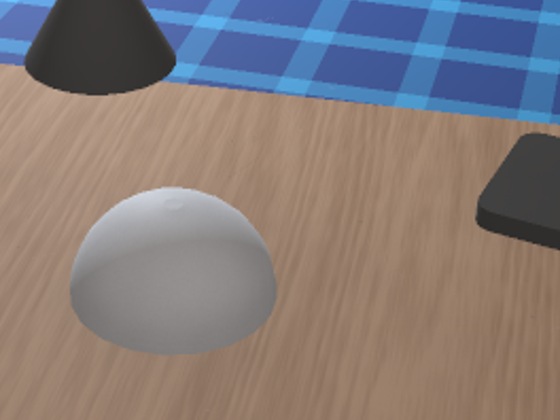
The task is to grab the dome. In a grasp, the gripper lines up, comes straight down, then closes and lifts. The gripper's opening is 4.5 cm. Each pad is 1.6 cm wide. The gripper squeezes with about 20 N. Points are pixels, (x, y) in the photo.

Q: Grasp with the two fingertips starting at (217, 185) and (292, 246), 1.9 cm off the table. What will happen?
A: It slips out as the fingers close.
